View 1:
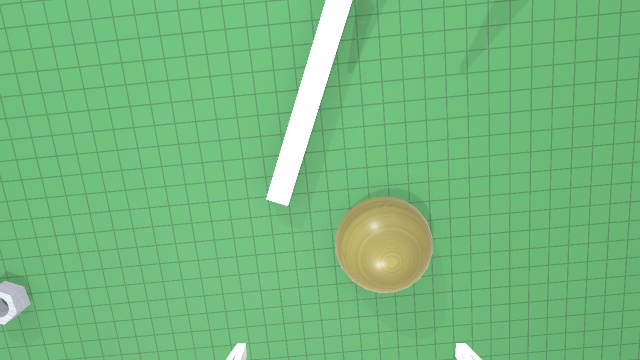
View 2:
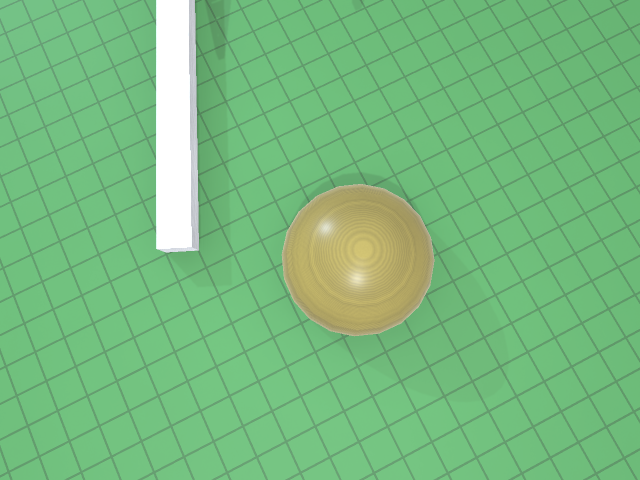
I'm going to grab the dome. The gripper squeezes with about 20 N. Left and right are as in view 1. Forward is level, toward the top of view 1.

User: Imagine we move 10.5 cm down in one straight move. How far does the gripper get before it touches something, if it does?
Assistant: All the way
